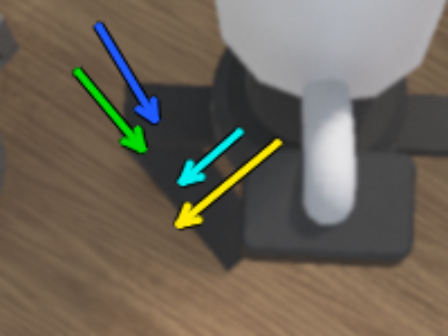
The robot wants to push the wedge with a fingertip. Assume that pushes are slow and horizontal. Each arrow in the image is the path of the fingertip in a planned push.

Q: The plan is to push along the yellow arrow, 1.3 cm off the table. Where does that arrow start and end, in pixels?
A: From (278, 142) to (179, 224)

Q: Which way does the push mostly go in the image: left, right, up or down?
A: left

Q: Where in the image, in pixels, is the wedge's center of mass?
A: (181, 169)

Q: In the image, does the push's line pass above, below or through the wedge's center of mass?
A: Below it

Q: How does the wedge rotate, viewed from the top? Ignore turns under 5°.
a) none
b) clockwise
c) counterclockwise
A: b
